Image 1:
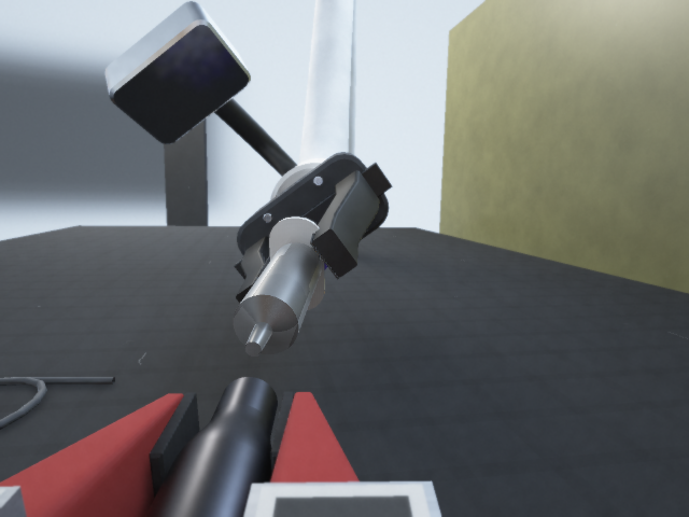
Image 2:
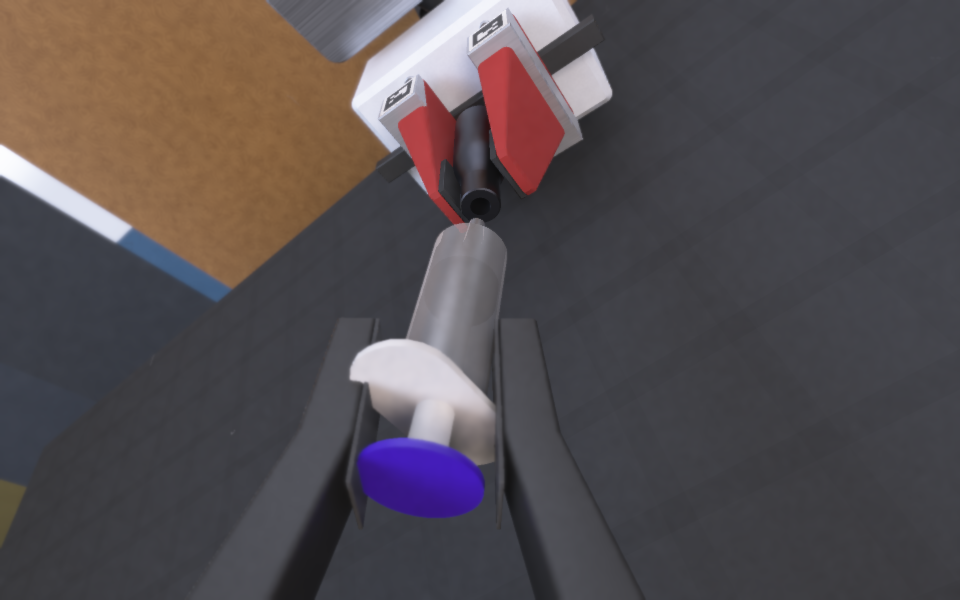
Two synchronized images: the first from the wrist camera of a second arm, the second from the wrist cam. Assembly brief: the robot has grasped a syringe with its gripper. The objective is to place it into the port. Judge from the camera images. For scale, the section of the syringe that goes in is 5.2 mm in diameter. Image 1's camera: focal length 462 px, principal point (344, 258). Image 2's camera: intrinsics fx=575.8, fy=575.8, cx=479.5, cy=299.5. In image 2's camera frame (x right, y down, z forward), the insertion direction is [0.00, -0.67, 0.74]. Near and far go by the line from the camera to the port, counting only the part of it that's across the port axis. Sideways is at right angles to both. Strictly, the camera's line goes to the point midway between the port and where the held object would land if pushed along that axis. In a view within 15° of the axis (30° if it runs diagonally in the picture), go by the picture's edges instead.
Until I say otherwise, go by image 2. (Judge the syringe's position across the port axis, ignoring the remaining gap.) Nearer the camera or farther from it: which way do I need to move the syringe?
Farther from it.
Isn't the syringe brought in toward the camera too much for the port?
Yes
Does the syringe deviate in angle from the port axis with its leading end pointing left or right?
Right
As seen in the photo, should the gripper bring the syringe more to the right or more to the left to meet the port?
It should bring it more to the right.
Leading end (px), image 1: (253, 349)
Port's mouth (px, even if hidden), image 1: (250, 401)
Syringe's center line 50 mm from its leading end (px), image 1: (292, 275)
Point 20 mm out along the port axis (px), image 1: (264, 358)
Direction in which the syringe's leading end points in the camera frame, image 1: [-0.08, 0.33, -0.94]
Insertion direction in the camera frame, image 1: [0.02, 0.25, -0.97]
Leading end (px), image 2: (477, 224)
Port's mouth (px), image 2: (480, 206)
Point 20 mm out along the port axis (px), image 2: (480, 248)
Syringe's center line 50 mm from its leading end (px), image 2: (445, 366)
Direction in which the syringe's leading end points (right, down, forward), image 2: [0.12, -0.66, 0.74]
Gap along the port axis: 16 mm
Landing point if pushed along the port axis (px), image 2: (477, 192)
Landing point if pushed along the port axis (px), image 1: (239, 382)
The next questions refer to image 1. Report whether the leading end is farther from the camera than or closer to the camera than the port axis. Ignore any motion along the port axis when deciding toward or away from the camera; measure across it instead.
Closer
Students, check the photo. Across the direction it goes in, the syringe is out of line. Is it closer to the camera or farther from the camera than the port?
Closer
